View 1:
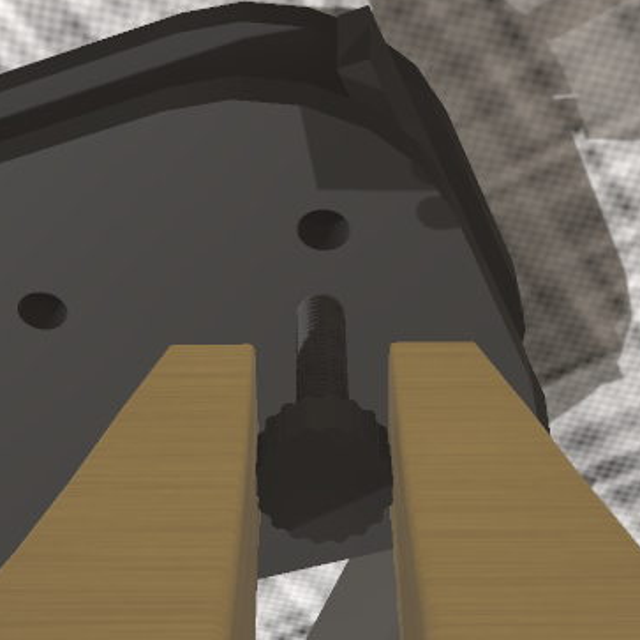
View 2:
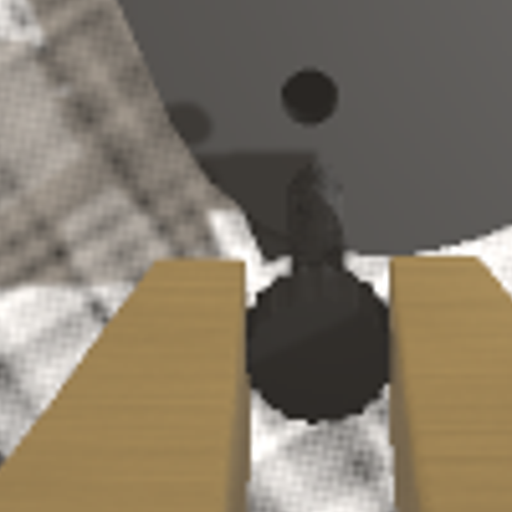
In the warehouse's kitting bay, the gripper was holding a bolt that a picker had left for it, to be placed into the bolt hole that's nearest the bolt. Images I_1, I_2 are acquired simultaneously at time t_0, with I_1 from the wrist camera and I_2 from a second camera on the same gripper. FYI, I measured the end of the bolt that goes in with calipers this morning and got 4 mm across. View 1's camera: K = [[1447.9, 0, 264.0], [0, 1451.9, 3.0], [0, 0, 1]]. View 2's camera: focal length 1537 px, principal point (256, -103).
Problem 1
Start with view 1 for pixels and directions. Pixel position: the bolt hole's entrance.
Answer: (323, 230)
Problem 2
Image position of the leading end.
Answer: (320, 313)
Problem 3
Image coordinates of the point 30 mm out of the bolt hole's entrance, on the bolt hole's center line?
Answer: (315, 505)
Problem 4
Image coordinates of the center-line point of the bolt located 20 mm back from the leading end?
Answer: (323, 475)
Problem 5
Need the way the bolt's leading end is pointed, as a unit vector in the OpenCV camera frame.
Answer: [0.03, -0.35, 0.94]
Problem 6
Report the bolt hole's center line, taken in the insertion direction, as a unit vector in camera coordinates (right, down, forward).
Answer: [0.05, -0.53, 0.85]
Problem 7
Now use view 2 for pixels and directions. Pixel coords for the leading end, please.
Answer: (315, 185)
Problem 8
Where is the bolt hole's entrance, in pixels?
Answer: (309, 97)
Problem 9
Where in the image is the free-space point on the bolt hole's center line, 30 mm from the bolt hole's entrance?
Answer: (327, 229)
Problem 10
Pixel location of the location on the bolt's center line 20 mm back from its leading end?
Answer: (319, 351)
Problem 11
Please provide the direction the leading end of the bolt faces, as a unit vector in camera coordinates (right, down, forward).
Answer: [0.03, -0.35, 0.94]
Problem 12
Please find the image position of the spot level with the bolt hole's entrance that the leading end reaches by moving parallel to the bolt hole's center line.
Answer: (309, 130)
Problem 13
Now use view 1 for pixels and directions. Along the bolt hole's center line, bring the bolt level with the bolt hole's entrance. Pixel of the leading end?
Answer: (324, 205)
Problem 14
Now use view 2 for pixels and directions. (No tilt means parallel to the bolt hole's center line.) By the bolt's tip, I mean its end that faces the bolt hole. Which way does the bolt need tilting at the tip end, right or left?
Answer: Left
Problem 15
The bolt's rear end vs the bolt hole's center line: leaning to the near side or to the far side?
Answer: Far side
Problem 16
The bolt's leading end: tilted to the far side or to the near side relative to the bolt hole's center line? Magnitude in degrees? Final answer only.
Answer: Near side, 11°
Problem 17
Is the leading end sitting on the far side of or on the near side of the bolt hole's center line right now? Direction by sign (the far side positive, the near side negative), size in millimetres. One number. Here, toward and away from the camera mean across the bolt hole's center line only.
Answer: 2.9
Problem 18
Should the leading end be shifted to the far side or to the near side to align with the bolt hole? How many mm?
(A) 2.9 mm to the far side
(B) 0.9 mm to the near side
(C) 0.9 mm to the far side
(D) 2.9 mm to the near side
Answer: D
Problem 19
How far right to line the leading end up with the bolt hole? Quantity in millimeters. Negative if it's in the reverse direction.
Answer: 0.4
